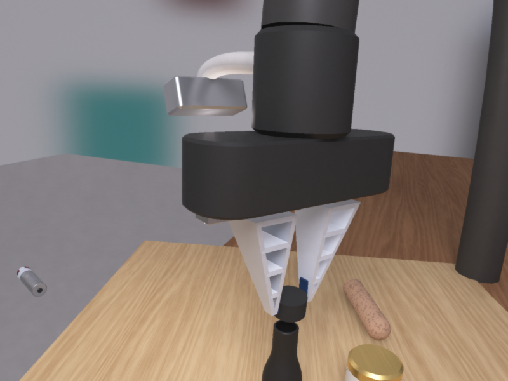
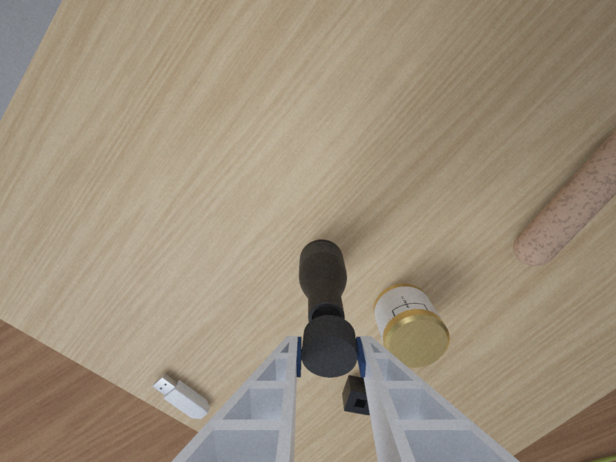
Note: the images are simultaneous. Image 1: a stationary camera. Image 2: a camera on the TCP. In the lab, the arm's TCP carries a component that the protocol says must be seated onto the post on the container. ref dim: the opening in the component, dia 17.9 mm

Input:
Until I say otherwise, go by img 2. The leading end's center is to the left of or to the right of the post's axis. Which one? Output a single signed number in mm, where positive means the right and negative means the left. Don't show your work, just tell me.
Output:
+0.6
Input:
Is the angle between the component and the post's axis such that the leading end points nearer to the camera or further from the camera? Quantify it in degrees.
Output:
5.2 degrees nearer
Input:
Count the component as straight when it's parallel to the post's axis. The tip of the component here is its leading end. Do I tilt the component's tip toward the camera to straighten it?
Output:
No.
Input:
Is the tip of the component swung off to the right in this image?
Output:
Yes.
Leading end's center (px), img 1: (288, 311)
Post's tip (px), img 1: (286, 326)
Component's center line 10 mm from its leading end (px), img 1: (290, 298)
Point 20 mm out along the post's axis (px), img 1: (288, 299)
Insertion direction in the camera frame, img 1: [-0.05, 0.97, 0.25]
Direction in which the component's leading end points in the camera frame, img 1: [-0.06, 0.93, 0.37]
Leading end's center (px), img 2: (329, 335)
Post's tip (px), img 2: (326, 318)
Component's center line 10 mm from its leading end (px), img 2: (329, 352)
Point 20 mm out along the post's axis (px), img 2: (329, 348)
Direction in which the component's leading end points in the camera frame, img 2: [0.07, -0.43, 0.90]
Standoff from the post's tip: 11.1 mm
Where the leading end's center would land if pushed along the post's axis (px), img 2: (327, 319)
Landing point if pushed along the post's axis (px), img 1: (287, 326)
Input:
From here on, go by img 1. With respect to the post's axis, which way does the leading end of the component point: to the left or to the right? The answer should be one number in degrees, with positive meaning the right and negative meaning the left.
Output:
-1.1
